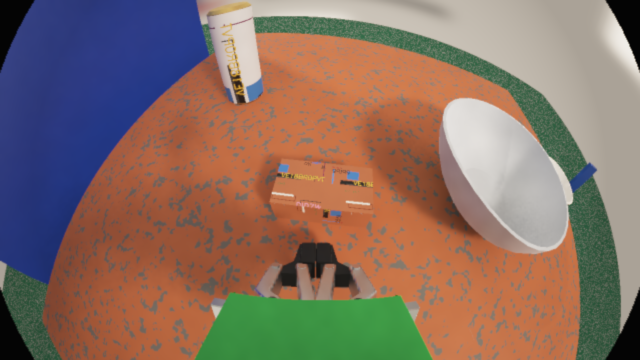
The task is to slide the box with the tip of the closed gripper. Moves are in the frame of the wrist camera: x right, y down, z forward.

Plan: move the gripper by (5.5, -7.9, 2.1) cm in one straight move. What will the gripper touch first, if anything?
The box
